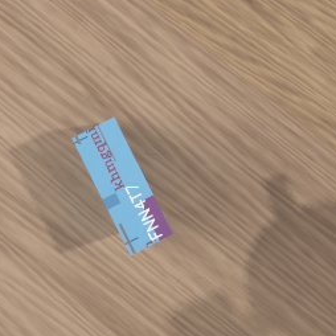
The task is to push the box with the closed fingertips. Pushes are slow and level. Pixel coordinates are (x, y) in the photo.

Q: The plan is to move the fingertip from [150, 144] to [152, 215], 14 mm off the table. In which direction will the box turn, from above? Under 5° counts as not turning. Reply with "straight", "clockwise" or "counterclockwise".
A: clockwise
